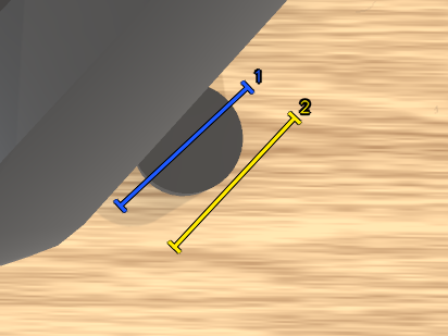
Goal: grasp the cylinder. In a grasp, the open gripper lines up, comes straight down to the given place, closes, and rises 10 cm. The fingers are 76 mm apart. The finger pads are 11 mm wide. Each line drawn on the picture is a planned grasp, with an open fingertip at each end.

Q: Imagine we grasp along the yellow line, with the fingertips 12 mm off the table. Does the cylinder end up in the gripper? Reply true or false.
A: false
